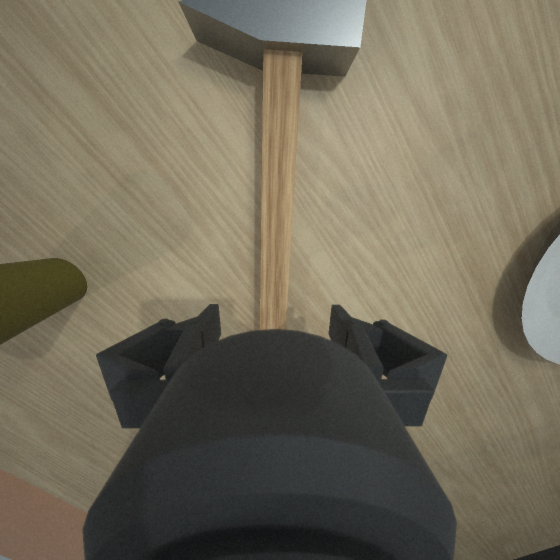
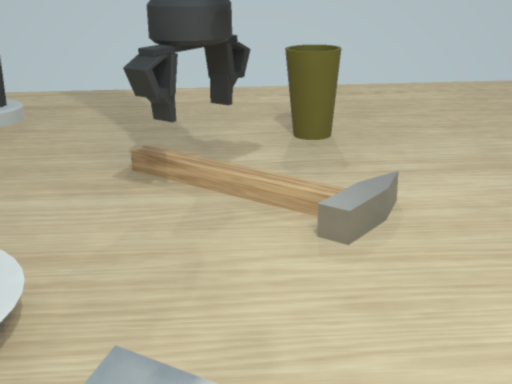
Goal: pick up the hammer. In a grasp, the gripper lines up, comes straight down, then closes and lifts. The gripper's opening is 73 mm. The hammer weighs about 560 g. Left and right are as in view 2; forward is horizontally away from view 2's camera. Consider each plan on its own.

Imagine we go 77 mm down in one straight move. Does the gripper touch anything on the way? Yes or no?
Yes

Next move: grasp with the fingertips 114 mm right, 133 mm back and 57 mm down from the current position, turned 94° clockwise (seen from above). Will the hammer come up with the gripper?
Yes

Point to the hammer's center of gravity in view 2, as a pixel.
[341, 203]

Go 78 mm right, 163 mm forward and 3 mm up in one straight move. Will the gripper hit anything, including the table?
Yes

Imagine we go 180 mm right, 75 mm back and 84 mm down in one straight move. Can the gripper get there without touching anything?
No
